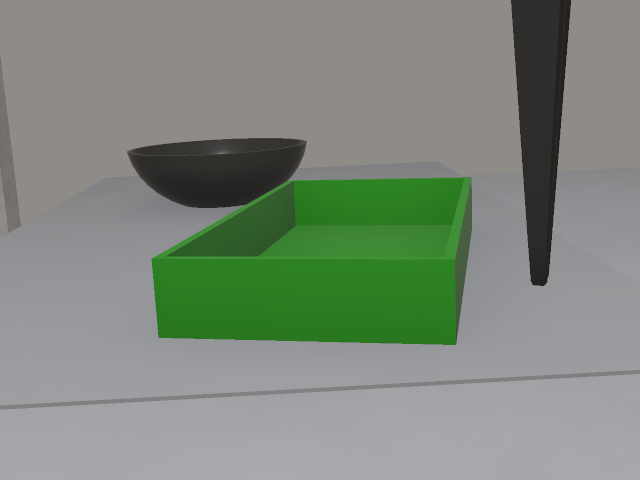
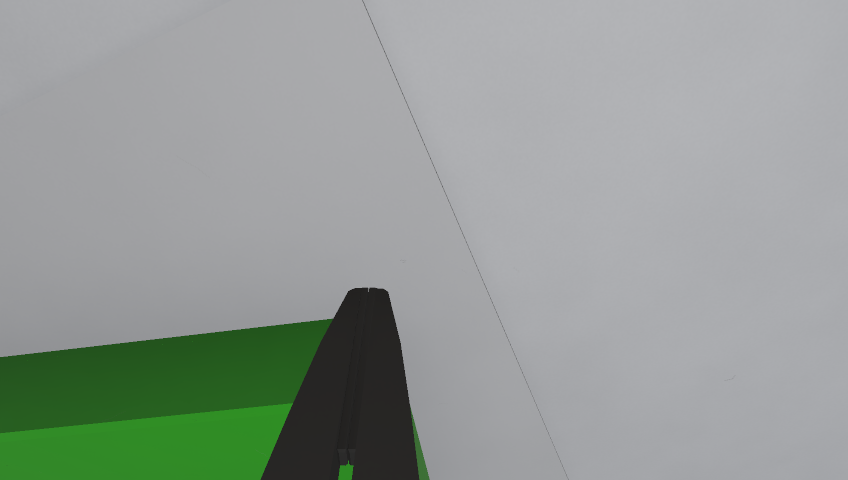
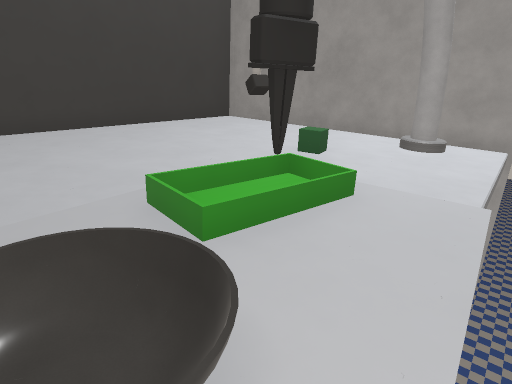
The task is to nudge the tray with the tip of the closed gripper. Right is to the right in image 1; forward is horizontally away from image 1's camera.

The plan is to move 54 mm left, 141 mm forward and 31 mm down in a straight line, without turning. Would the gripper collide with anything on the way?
Yes.
